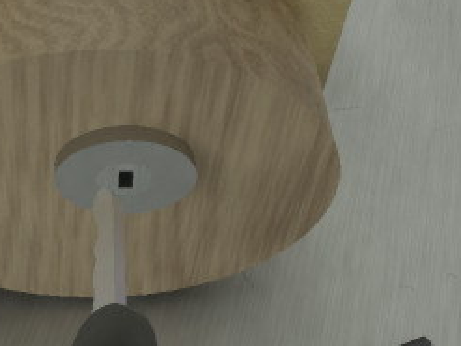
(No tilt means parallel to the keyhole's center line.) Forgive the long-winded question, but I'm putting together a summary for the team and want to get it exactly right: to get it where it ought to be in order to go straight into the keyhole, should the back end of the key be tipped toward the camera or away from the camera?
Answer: Away
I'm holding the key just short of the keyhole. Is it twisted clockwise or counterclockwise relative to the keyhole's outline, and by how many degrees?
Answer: Clockwise, 39 degrees.
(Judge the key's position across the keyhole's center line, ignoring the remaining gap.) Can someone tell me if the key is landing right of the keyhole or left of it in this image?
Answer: It's landing left of it.
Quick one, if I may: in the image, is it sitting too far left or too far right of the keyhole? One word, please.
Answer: left
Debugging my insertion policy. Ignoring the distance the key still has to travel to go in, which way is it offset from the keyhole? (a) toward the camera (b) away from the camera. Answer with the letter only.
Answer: a
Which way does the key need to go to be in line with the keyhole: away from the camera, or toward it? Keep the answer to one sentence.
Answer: It needs to go away from the camera.
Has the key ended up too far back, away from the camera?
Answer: No
